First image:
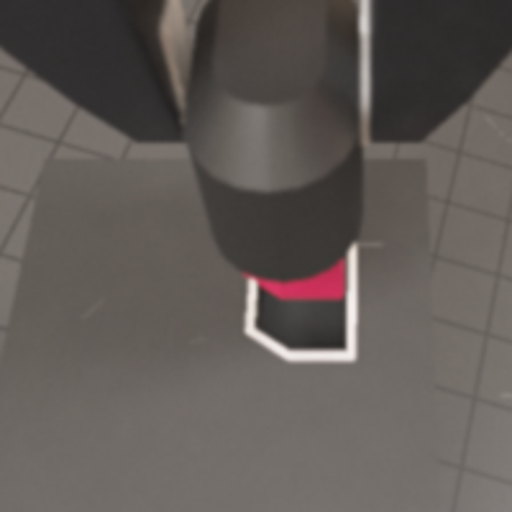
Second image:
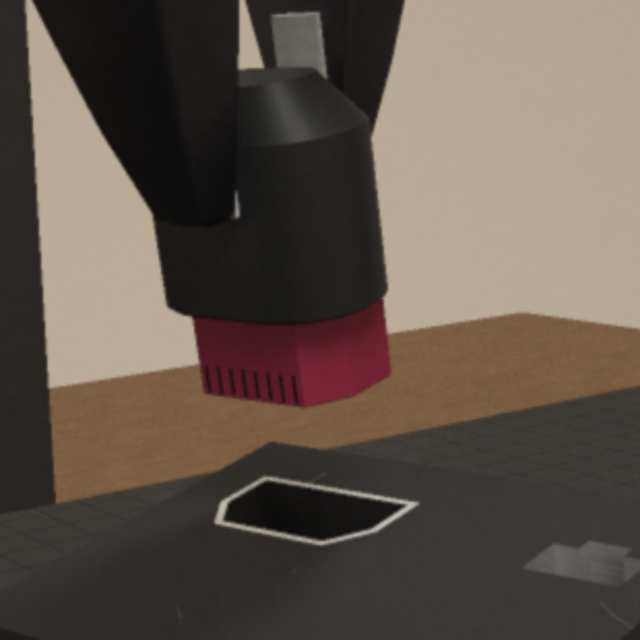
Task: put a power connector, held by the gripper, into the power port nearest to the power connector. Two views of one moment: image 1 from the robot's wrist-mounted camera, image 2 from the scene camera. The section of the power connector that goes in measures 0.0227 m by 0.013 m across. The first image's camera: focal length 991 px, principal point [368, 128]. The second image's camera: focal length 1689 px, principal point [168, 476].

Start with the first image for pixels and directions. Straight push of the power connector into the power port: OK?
Yes. It's lined up and straight, so guide it straight in.

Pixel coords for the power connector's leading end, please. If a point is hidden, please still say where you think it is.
[295, 218]

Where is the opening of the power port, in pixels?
[302, 276]

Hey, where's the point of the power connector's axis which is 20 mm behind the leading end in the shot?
[284, 132]

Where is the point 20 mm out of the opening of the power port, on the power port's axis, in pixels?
[294, 208]

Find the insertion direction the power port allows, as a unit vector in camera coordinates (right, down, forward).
[0.00, 0.57, 0.82]

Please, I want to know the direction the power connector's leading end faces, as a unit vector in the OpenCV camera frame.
[0.00, 0.57, 0.82]

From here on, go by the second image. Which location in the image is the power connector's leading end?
[286, 384]

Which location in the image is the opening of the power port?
[303, 511]

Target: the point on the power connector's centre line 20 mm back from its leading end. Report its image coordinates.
[264, 226]

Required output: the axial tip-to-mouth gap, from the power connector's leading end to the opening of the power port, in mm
17.2

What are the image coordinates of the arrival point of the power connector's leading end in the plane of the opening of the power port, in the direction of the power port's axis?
[303, 511]

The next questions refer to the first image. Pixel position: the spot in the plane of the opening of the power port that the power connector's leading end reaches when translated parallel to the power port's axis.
[302, 276]
